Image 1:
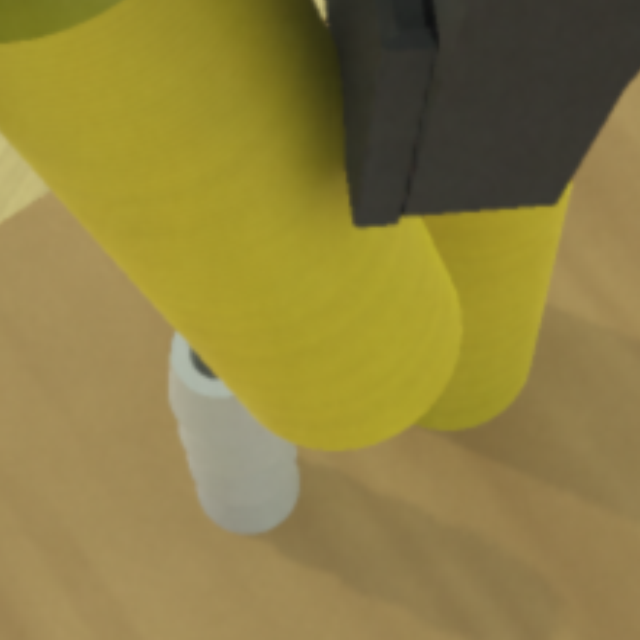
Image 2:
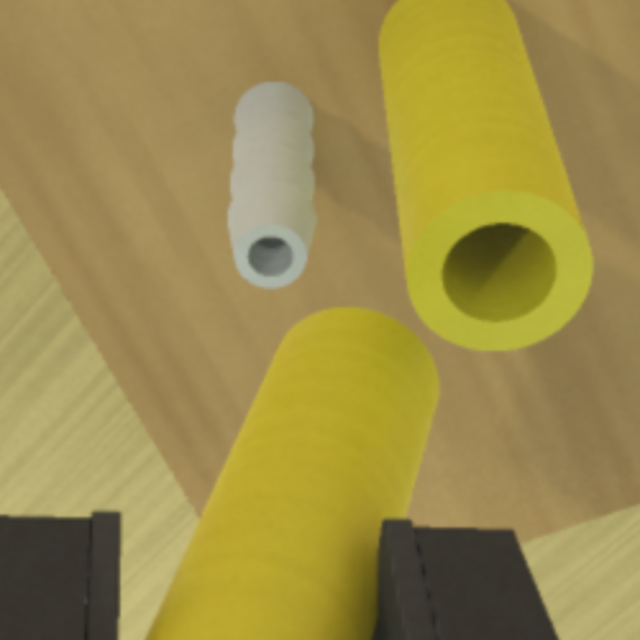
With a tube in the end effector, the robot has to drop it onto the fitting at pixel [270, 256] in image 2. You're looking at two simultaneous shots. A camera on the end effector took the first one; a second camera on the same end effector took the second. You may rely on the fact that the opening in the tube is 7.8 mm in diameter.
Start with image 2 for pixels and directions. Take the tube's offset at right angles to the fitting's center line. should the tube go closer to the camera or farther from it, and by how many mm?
closer to the camera, 4.7 mm
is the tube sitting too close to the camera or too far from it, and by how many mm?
too far from the camera, 4.7 mm
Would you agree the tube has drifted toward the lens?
No
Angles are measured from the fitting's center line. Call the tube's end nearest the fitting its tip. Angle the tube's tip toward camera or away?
toward
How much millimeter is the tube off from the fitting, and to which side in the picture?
6.4 mm to the right
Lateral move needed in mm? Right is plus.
-6.4 mm
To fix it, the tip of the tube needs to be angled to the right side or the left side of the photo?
It needs to be angled to the left side.
